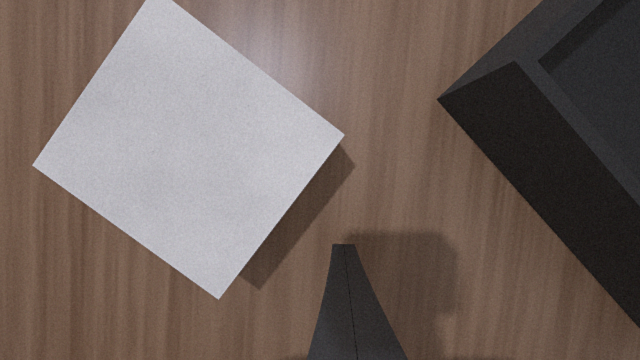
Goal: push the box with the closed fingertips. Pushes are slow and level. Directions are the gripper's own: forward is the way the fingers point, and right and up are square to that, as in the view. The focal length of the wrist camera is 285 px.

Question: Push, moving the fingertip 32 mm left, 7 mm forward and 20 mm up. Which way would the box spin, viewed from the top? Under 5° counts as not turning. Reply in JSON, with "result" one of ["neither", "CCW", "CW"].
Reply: {"result": "neither"}

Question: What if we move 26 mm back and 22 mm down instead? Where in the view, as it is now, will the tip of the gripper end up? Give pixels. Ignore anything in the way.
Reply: (344, 349)
